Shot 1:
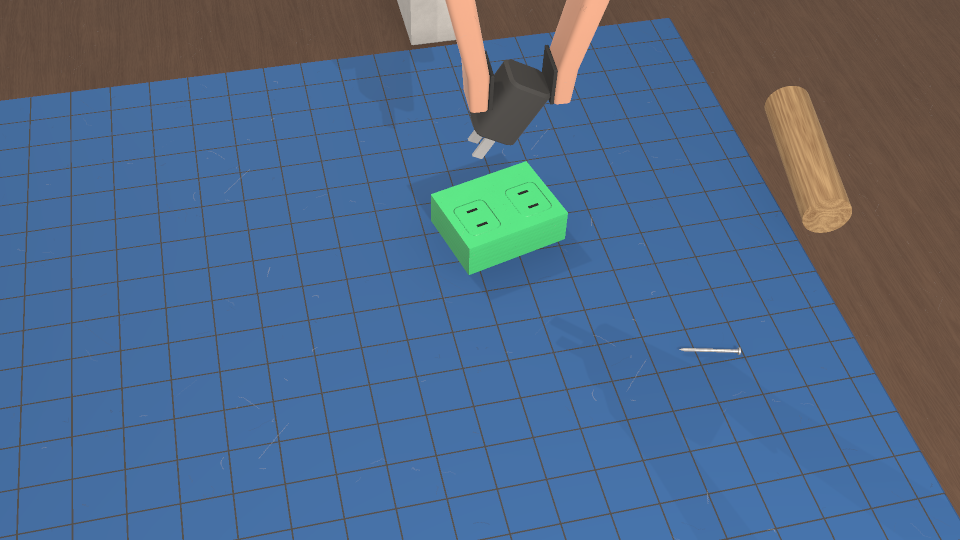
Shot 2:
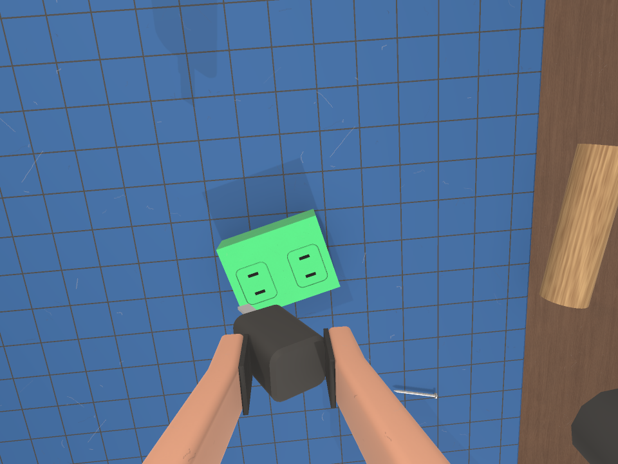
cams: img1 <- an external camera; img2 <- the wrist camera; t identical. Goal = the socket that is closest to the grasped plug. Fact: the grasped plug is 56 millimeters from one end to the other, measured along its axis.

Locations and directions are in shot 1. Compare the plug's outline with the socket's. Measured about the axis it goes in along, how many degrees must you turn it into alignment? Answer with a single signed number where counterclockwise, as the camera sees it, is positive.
+16.5 degrees
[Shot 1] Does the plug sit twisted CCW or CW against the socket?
It sits twisted 16.5° CW.
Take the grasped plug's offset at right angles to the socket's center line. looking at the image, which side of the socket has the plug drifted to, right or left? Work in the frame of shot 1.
left
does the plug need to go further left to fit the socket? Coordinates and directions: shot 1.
no
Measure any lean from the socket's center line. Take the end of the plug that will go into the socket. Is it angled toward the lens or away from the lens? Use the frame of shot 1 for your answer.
Toward the lens
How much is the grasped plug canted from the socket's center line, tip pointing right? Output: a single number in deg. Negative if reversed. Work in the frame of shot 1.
-29.5
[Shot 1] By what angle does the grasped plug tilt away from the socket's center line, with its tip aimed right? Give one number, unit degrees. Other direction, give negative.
-29.5
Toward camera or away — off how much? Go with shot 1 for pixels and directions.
1 mm away from the camera.
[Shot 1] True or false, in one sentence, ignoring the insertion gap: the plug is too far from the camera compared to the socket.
True, it is too far from the camera.
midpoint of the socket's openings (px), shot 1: (477, 217)
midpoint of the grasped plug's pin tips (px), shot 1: (474, 149)
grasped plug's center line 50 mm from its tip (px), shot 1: (522, 84)
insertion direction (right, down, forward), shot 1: [-0.03, 0.67, 0.74]
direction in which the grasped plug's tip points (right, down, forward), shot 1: [-0.52, 0.63, 0.58]
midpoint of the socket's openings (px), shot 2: (256, 283)
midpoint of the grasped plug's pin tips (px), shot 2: (244, 317)
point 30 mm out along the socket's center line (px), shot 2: (252, 302)
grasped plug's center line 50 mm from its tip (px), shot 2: (293, 363)
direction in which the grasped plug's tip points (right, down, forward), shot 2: [-0.55, -0.21, 0.81]
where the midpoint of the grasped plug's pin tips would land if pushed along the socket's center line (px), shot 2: (252, 280)
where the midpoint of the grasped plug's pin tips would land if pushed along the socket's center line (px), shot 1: (472, 215)
